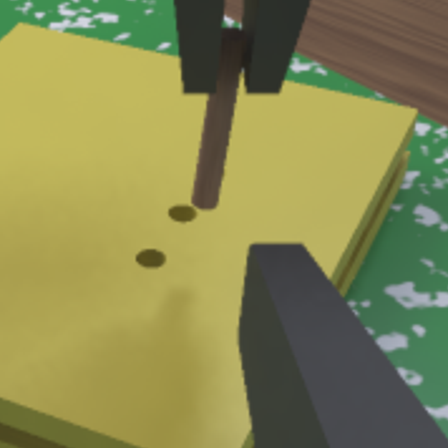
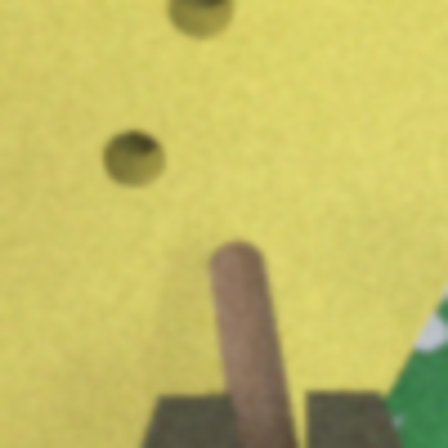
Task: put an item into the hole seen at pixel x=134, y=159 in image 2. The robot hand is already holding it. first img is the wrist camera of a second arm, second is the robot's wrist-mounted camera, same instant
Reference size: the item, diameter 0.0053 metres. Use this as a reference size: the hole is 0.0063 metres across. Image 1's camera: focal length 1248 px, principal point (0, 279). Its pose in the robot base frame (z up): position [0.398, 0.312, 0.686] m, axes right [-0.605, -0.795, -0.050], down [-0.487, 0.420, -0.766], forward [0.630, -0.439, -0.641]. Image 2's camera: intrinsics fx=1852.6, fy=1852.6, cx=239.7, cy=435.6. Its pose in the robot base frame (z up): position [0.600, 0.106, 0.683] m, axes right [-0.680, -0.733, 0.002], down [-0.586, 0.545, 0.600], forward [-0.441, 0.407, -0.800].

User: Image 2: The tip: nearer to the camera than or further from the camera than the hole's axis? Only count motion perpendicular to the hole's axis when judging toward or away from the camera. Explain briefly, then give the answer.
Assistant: Image 2: tip at (237, 265), hole at (134, 159)
Image 1: tip at (204, 202), hole at (150, 258)
Let g be the gap along the axis, d the offset away from image 2's camera, and s the offset to the right in image 2
s ≈ 10.1 mm
In image 2 it looks 8.5 mm out along the axis: 0.48 g + 0.88 d - 0.05 s = 8.5
In image 1 it looks 11.3 mm out along the axis: 0.78 g - 0.63 d - 0.03 s = 11.3
Solving: g = 16.1 mm, d = 1.5 mm
Final answer: Further
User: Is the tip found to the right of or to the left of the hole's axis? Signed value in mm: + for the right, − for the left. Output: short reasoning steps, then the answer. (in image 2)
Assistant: Tip at (237, 265), hole at (134, 159)
Gap along the axis ≈ 16.2 mm
Pushed straight in, it lands at (237, 178)
Its miss has a component of 103.6 px to the right
Scale that way ≈ 10.26 px/mm
Offset = 103.6 / 10.26 = 10.1 mm
Final answer: 10.1
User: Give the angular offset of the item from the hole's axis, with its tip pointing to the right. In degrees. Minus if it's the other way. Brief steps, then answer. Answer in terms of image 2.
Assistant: Tip at (237, 265)
20 mm back along its center line: (257, 389)
If it were straight, that would be at (237, 393)
The difference has a component of 19.6 px to the right
At about 12.16 px/mm, that's 19.6 / 12.16 = 1.6 mm
Its rear end leans asin(1.6 / 20) = 5° that way, so its tip points to the left
Final answer: -5
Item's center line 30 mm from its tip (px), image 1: (227, 67)
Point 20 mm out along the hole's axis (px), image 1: (153, 179)
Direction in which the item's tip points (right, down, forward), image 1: [-0.03, 0.77, 0.64]
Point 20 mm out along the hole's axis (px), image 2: (124, 268)
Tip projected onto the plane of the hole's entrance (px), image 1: (200, 266)
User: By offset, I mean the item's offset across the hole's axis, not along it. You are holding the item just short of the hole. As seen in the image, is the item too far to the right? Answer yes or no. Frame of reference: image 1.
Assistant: Yes
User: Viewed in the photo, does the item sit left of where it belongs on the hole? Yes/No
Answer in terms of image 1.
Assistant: No
